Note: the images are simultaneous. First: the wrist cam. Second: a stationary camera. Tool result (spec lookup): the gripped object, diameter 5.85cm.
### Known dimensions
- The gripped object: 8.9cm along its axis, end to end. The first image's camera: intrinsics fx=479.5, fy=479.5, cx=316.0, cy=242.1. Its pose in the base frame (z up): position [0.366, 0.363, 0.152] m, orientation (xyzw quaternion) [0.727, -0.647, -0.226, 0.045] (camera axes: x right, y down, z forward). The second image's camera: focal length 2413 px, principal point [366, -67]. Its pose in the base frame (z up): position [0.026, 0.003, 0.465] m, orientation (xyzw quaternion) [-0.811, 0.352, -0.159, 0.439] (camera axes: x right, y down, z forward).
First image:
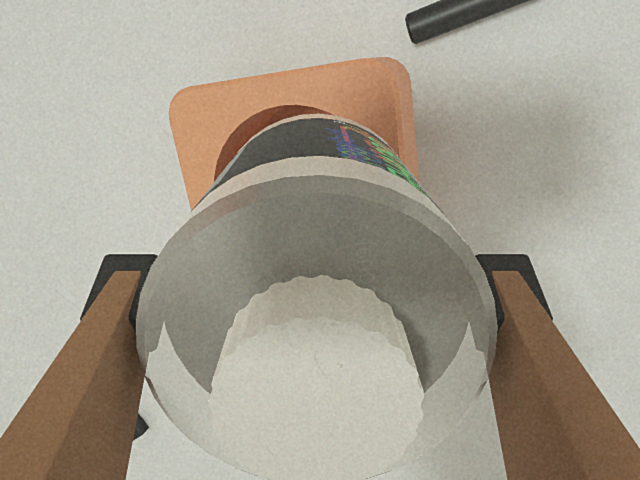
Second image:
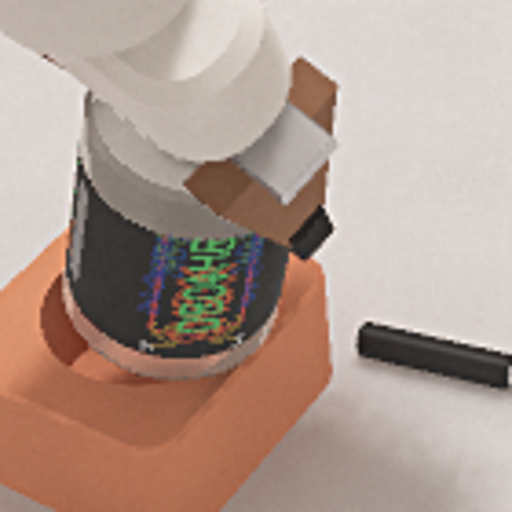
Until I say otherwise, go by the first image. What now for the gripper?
Swing the gripped object's rear end 16° left, pivoting on its leading end. Move the gripped object 9.8 mm left. Then slide it straight in.
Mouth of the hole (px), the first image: [296, 198]
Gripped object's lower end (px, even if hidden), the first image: [316, 210]
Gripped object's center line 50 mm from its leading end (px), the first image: [316, 282]
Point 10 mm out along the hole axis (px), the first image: [286, 207]
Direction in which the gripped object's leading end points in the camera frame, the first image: [0.00, -0.37, 0.93]
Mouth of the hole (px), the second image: [149, 306]
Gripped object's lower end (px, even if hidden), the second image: [170, 293]
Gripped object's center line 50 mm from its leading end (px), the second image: [190, 177]
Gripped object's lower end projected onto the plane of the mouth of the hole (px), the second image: [174, 321]
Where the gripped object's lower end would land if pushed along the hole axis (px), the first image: [325, 201]
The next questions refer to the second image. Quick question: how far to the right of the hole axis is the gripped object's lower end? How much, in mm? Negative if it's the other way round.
+6.2
